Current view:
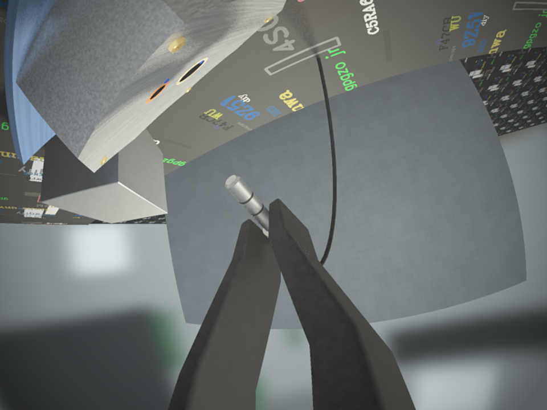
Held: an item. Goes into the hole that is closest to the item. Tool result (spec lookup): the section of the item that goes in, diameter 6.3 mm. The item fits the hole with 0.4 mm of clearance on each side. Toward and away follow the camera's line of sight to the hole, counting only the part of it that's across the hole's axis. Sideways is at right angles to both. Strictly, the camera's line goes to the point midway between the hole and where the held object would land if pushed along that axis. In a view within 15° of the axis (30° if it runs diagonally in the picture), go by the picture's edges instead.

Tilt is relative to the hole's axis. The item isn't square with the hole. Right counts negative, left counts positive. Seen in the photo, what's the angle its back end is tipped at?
3°
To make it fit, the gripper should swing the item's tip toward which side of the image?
Left
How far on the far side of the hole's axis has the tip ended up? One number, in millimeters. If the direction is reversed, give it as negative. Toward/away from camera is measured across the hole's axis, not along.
-4.4
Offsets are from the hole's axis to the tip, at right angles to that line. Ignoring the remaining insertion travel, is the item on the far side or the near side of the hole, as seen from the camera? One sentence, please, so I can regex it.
It is on the near side.
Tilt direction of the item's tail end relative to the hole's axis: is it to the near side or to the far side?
far side
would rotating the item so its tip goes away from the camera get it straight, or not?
yes
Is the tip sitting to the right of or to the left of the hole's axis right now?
left
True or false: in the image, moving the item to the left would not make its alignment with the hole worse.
False
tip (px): (230, 179)
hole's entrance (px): (157, 92)
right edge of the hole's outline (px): (165, 85)
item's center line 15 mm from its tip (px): (253, 205)
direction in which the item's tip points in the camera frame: [-0.48, -0.60, -0.64]
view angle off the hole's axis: 79 degrees
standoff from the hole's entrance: 40.0 mm
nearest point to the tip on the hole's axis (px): (232, 172)
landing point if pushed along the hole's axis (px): (150, 95)
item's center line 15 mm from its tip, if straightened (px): (257, 207)
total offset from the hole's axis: 5.0 mm
